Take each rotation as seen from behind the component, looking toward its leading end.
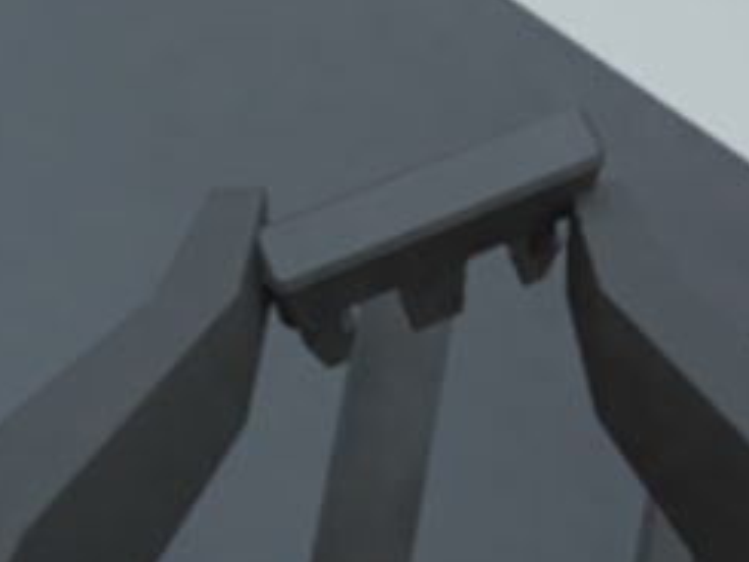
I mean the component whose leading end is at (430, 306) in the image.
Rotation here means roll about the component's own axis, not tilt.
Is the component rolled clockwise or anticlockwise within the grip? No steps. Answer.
Anticlockwise
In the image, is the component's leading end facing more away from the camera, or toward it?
Away
